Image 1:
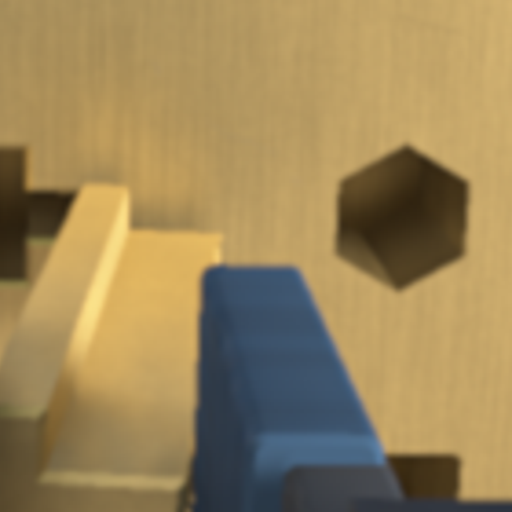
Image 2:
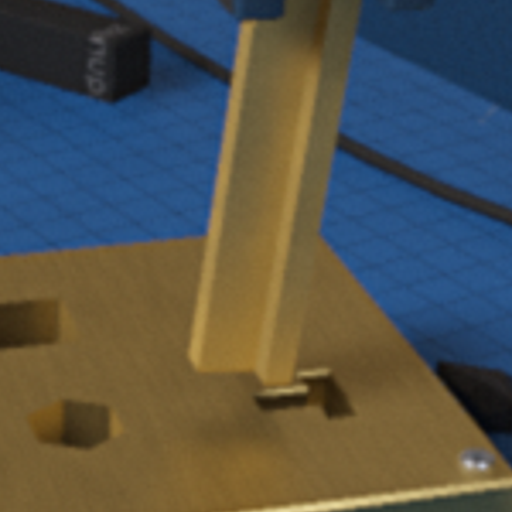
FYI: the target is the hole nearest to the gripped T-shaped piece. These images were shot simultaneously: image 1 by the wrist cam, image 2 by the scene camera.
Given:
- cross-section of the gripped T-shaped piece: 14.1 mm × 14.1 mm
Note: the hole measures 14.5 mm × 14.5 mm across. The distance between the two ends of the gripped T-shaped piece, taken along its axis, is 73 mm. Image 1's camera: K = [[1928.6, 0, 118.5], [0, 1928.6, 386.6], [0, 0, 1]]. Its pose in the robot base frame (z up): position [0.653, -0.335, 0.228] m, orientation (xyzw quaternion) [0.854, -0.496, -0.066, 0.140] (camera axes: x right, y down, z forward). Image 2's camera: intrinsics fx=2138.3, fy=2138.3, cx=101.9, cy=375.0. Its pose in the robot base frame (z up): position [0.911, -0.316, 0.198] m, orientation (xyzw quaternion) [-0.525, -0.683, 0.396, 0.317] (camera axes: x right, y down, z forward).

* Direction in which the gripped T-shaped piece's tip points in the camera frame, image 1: [0.08, -0.30, 0.95]
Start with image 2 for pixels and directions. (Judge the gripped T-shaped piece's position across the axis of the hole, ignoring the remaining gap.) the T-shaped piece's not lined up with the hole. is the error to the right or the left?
to the left
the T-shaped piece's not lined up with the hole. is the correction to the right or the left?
to the right
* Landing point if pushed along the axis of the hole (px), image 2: (233, 397)
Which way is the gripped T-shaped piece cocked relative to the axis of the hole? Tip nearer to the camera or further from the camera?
Nearer
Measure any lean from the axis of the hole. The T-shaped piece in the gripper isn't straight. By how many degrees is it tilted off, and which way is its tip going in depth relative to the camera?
2°, tip toward the camera
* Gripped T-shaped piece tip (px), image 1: (151, 253)
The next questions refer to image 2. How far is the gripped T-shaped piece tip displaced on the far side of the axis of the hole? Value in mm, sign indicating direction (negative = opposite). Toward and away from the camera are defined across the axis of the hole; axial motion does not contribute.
-1.4
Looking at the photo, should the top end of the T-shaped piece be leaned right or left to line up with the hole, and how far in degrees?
Left, 6°
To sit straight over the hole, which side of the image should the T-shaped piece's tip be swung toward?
Right
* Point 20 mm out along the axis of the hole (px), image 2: (309, 285)
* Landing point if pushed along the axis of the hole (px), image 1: (149, 240)
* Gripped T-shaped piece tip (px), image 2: (234, 366)
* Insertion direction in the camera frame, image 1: [-0.03, -0.31, 0.95]
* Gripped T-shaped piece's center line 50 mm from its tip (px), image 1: (109, 405)
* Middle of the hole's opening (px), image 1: (49, 216)
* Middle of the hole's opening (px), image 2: (300, 397)
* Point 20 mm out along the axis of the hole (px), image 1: (47, 263)
